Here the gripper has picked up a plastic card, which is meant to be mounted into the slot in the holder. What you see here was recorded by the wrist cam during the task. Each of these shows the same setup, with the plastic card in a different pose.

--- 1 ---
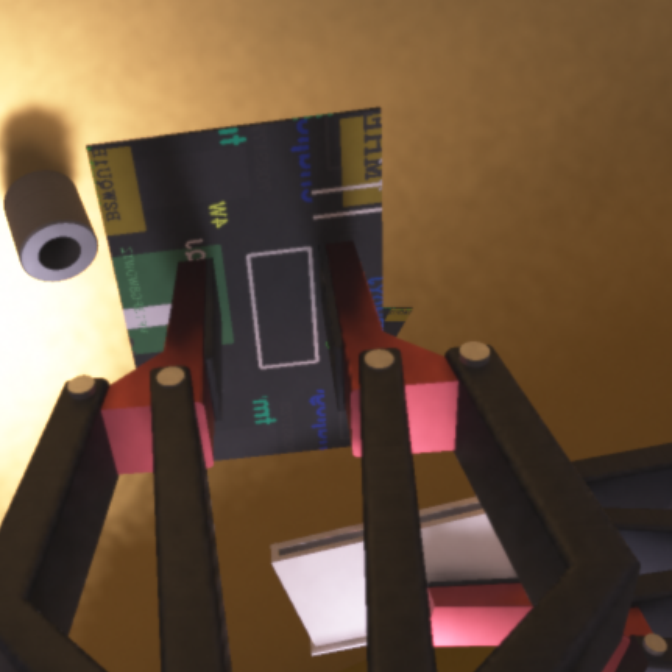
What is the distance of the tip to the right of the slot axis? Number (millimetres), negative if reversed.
-18.9
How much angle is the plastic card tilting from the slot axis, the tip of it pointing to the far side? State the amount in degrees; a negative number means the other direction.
+5
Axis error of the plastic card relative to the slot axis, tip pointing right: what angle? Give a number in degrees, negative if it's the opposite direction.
-14
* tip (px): x=269, y=454
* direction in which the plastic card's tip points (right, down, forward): [0.13, 0.80, 0.59]

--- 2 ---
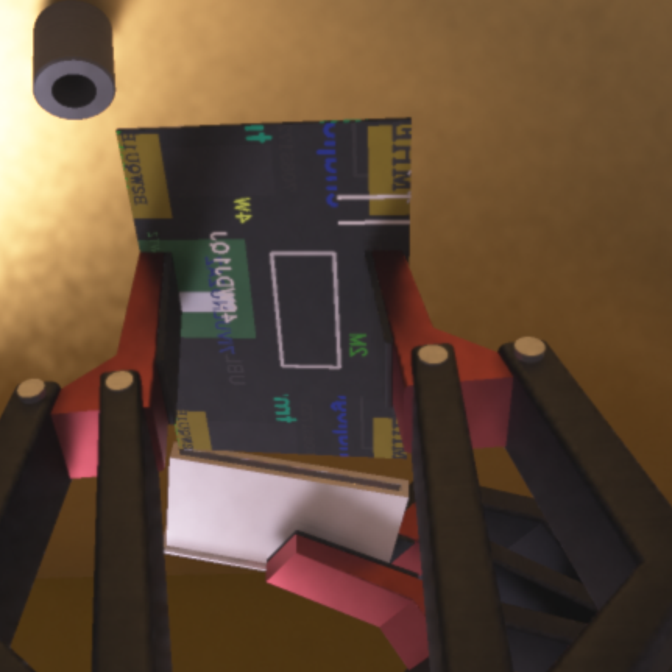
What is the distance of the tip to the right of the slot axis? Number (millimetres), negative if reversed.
-0.2
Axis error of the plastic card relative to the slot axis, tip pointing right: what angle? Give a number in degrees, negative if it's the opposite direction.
+10
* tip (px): x=290, y=452
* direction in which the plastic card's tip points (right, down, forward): [0.13, 0.80, 0.59]

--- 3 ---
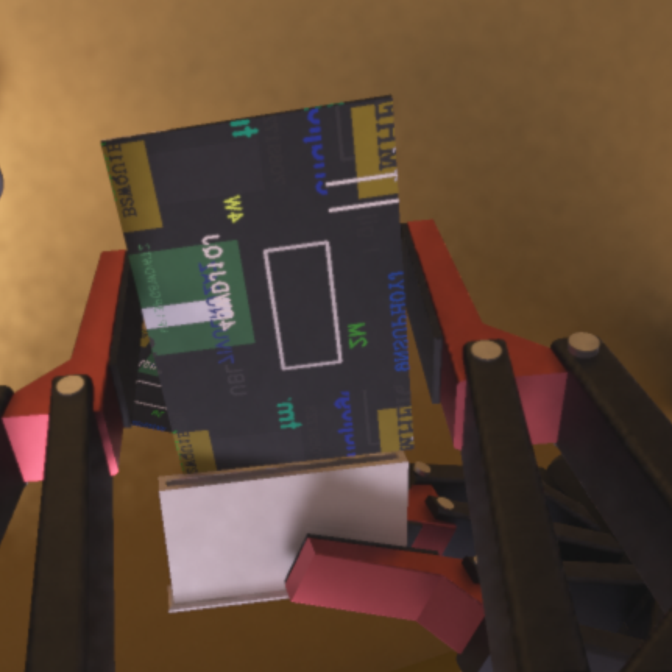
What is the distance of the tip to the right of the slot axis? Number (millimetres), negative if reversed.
+3.5
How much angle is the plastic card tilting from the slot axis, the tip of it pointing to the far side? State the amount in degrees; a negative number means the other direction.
+6
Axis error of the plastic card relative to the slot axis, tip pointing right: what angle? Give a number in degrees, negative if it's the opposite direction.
+5
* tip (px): x=296, y=461
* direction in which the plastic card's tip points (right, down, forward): [0.18, 0.83, 0.53]
